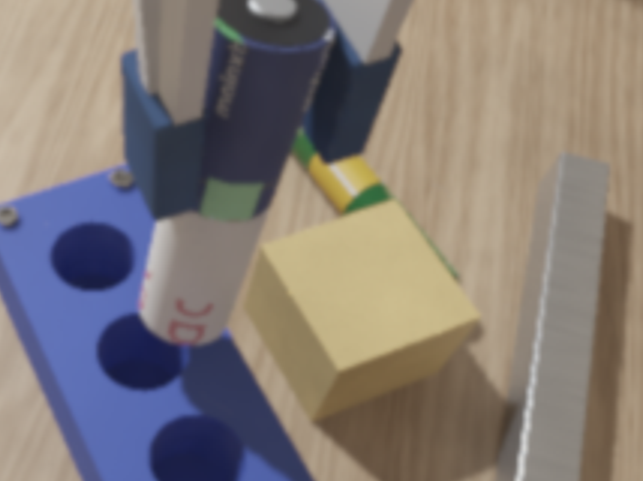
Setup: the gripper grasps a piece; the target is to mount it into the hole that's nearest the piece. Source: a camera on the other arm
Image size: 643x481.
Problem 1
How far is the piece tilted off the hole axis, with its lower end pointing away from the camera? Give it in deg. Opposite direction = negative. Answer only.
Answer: -8
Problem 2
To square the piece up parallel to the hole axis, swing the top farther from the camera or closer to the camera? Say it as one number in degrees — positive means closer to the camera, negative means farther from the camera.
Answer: 8
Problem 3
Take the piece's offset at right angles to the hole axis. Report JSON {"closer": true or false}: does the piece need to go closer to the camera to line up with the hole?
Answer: {"closer": true}
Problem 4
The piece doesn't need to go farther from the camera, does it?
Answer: No, it doesn't.
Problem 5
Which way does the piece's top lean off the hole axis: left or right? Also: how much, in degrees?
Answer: 4° right
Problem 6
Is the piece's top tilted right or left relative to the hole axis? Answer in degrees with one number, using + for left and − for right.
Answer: -4
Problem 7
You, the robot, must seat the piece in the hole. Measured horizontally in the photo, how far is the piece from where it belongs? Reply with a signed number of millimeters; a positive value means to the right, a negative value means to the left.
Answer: +8.5 mm
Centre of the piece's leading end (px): [184, 310]
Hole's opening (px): [142, 350]
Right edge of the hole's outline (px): [188, 357]
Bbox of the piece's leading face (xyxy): [139, 276, 228, 345]
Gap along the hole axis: 12.0 mm
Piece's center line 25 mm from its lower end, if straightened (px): [197, 239]
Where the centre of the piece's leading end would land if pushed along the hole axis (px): [179, 338]
